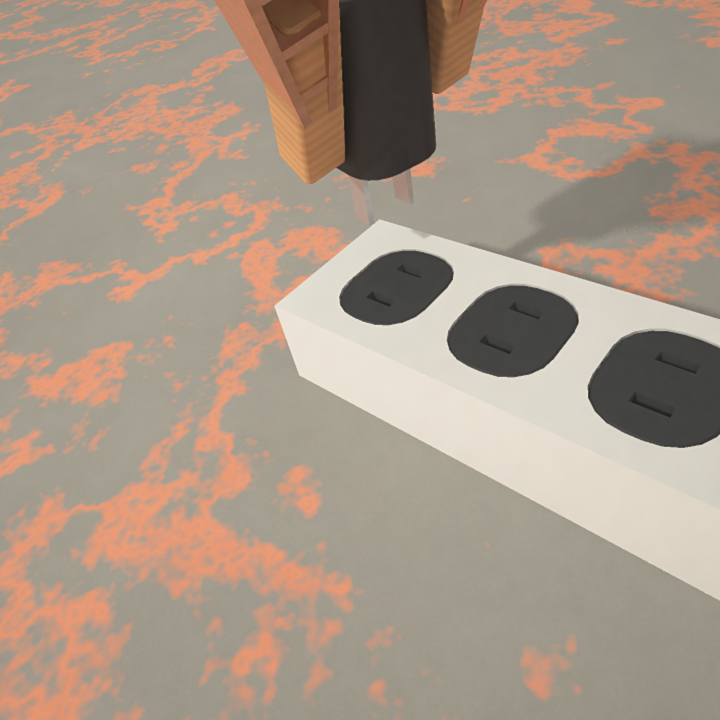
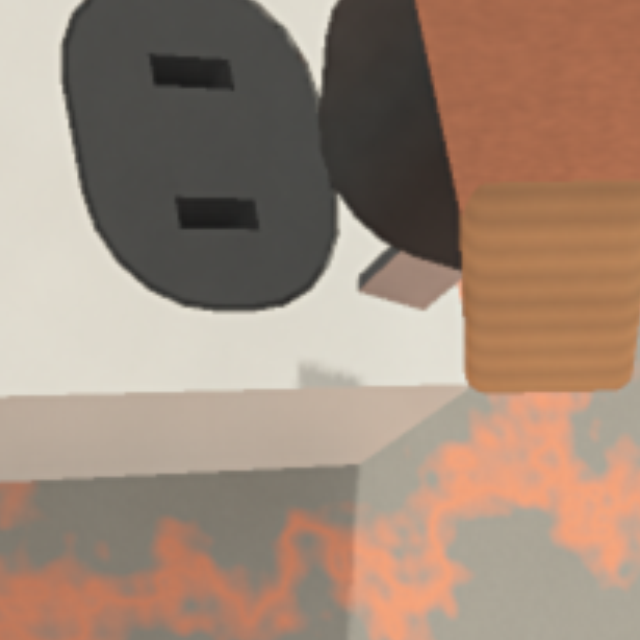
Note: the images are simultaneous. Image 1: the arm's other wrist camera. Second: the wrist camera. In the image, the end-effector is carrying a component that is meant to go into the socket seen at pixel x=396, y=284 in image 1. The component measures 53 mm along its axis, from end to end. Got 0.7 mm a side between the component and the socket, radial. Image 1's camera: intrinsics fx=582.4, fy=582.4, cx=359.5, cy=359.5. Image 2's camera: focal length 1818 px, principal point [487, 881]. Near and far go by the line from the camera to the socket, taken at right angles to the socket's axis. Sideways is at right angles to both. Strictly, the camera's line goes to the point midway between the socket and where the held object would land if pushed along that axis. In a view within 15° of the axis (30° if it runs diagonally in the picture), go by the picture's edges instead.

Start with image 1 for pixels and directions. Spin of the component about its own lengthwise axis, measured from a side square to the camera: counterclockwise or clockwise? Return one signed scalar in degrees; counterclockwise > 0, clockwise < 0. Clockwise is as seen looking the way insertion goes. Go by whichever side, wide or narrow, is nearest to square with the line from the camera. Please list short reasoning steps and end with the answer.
Across its bottom, its midline runs from [363, 222] to [406, 199]
Square to the camera, that would run from [358, 215] to [412, 206]
So it's rolled about 32° counterclockwise
Answer: 32
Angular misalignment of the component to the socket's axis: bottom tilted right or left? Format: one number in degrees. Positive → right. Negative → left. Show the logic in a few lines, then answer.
Bottom at [385, 211]
30 mm back along its center line: [367, 94]
If it were straight, that would be at [366, 93]
The difference has a component of 1.5 px right
At about 4.49 px/mm, that's 1.5 / 4.49 = 0.3 mm
Its back end leans asin(0.3 / 30) = 1° that way, so its bottom points left
Answer: -1
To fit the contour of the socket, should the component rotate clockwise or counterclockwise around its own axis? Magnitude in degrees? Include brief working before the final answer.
Across its bottom, its midline runs from [363, 222] to [406, 199]
Matched to the socket, that would run from [368, 225] to [401, 197]
So it's rolled about 16° clockwise
Answer: counterclockwise, 16°
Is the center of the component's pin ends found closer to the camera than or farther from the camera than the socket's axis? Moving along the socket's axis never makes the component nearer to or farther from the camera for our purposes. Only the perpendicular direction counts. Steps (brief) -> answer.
Image 1: bottom at [385, 211], socket at [396, 284]
Image 2: bottom at [394, 224], socket at [204, 142]
Let g be the gap along the axis, d the offset away from image 1's camera, and s the offset to the right in image 1
s ≈ 0.2 mm
In image 1 it looks 19.1 mm out along the axis: 0.79 g + 0.61 d = 19.1
In image 2 it looks 16.1 mm across the axis (right is positive): 1.0 d - 0.05 s = 16.1
Solving: g = 11.7 mm, d = 16.1 mm
Answer: farther
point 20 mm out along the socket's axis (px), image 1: [385, 216]
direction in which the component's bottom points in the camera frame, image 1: [0.16, 0.69, 0.70]
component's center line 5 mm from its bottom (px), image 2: [419, 200]
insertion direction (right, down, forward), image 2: [-0.48, 0.09, 0.87]
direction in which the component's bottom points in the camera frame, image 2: [-0.47, 0.09, 0.88]
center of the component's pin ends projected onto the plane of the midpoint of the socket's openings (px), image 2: [339, 276]
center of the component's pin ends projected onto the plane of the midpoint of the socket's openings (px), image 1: [391, 248]
